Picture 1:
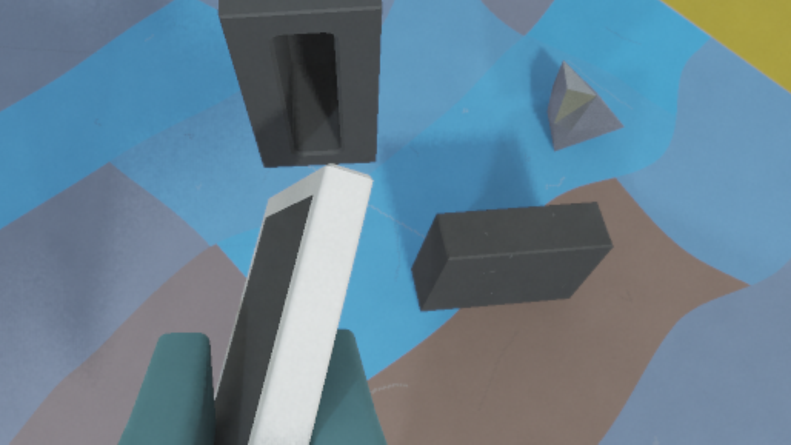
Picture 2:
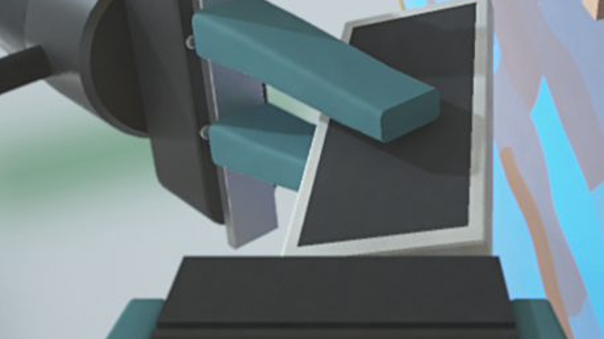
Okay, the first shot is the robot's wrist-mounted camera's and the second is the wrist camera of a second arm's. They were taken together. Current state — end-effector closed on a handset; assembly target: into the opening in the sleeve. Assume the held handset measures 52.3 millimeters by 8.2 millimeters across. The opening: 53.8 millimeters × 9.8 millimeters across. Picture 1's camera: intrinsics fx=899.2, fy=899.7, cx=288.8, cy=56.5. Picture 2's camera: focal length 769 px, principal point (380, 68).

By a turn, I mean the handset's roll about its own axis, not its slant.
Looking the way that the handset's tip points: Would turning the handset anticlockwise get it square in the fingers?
Yes
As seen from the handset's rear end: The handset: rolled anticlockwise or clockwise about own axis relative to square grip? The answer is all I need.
Clockwise
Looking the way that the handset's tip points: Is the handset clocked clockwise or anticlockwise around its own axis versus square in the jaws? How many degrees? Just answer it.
Clockwise, 12.9°
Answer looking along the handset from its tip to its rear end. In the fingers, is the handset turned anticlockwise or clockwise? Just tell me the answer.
Anticlockwise
